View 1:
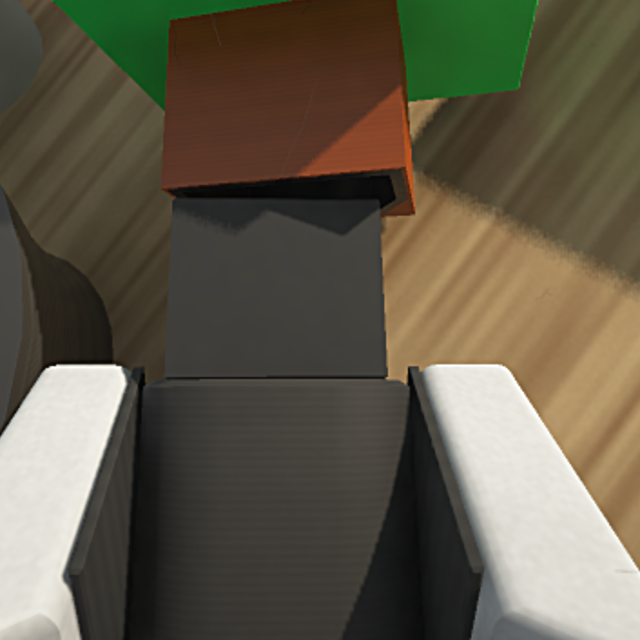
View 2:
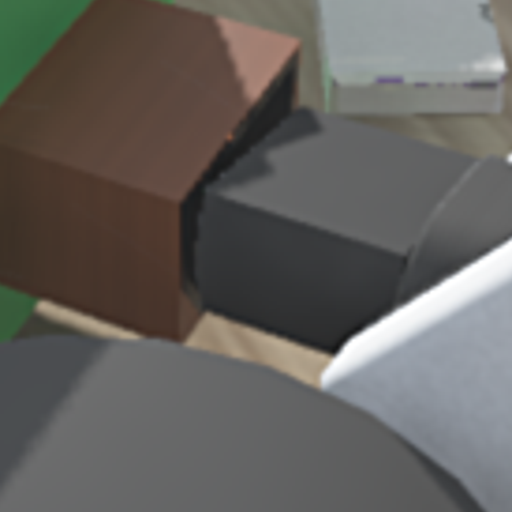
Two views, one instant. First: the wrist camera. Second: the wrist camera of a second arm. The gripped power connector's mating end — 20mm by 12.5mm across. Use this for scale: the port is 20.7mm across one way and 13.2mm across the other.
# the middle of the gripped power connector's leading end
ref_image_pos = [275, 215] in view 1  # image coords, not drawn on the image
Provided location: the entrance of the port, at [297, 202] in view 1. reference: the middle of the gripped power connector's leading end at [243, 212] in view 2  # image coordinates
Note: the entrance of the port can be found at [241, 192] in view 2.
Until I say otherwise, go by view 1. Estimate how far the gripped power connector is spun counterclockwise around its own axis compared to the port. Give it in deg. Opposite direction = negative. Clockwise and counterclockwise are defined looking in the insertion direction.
-15
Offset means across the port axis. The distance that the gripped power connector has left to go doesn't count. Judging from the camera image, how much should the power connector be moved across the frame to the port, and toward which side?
2.2 mm toward the right
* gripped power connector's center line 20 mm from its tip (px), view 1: [276, 412]
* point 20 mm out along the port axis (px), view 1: [299, 398]
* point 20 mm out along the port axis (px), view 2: [468, 265]
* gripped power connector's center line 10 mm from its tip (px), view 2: [355, 248]
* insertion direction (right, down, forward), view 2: [-0.85, -0.26, 0.46]
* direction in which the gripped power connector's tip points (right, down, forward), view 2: [-0.85, -0.26, 0.46]
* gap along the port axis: 0.13 cm
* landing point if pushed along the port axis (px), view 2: [230, 207]
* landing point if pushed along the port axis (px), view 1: [275, 204]
